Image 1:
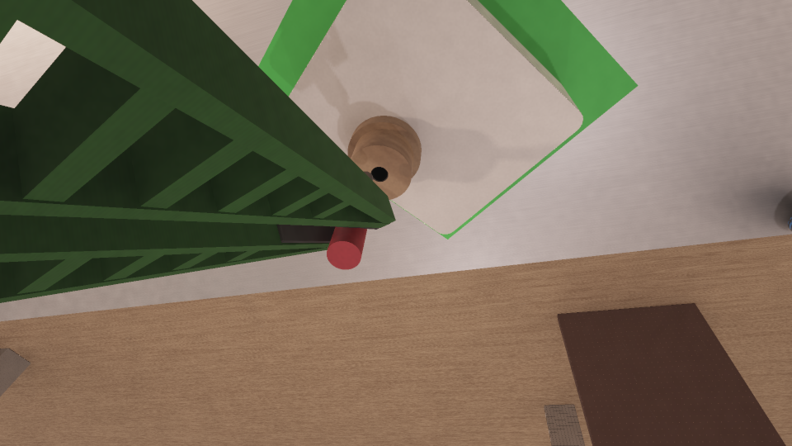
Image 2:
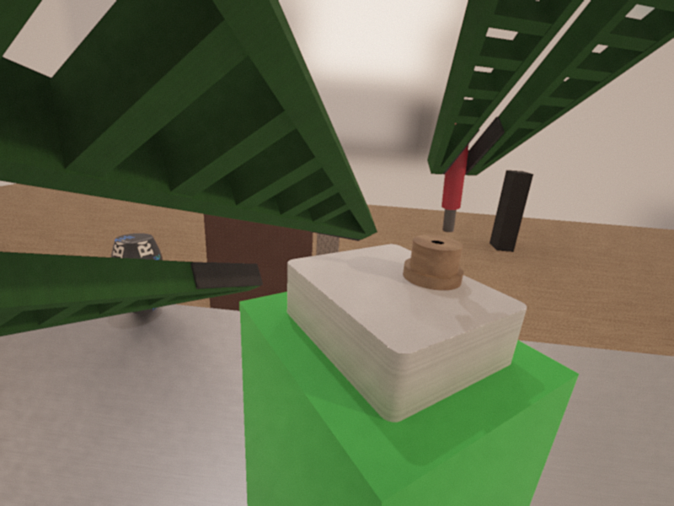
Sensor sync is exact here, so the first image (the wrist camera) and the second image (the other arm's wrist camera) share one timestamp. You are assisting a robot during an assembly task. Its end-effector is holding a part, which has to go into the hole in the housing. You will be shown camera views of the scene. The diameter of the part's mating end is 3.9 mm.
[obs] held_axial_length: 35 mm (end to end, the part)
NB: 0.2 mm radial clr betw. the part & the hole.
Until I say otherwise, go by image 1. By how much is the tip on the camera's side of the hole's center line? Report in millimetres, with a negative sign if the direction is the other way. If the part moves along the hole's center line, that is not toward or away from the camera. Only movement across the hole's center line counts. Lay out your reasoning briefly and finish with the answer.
Image 1: tip at [365, 177], hole at [379, 174]
Image 2: tip at [448, 230], hole at [437, 242]
Let g be the gap along the axis, d the offset away from image 1's camera, and s the offset to the right in image 1
s ≈ -3.3 mm
In image 1 it looks 1.8 mm out along the axis: 0.54 g + 0.84 d + 0.02 s = 1.8
In image 2 it looks 4.6 mm out along the axis: 0.96 g + 0.27 d + 0.08 s = 4.6
Solving: g = 5.4 mm, d = -1.3 mm
Answer: 1.3
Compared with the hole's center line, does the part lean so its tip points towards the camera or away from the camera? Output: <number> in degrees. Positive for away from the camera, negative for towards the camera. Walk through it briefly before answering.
If it were straight, the part would be seen about 34° from end-on
It's seen about 24° from end-on
Its tail end leans 34 - 24 = 10° towards the camera, so its tip points away from the camera
Answer: 10
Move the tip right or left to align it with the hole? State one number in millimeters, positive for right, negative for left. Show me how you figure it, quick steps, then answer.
Tip at [365, 177], hole at [379, 174]
Gap along the axis ≈ 5.5 mm
Pushed straight in, it lands at [369, 167]
Its miss has a component of 12.1 px left
Scale that way ≈ 3.71 px/mm
Offset = 12.1 / 3.71 = 3.3 mm
Answer: 3.3
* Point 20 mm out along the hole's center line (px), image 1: [368, 220]
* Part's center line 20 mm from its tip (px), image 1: [355, 215]
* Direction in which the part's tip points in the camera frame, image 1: [0.04, -0.50, 0.86]
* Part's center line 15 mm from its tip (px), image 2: [453, 188]
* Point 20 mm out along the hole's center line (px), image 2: [447, 186]
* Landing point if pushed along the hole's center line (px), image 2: [445, 245]
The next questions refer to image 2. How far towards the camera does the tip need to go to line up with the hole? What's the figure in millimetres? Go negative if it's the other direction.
-2.2
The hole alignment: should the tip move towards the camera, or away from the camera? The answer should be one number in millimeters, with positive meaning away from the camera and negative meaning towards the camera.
2.2
